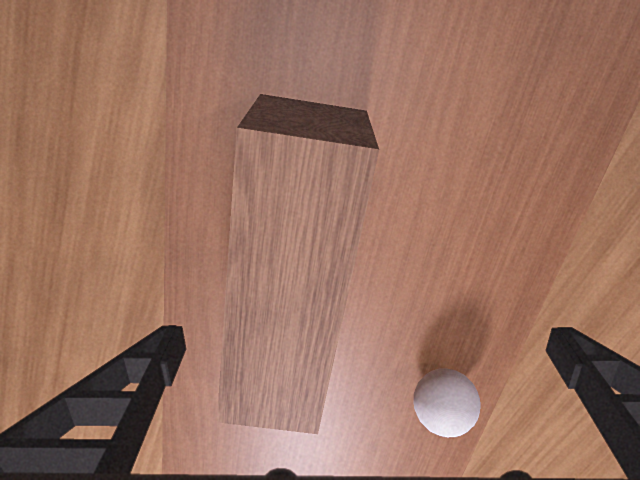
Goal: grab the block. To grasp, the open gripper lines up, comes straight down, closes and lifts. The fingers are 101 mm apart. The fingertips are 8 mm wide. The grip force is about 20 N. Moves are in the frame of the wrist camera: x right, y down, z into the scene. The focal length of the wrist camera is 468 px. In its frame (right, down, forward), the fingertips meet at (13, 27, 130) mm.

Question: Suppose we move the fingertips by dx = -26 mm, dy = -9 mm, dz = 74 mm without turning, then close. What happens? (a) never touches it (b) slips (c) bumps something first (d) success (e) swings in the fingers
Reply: d

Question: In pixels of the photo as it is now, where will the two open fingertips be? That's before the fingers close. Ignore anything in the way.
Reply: (174, 281) and (405, 281)

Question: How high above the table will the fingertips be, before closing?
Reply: 61 mm
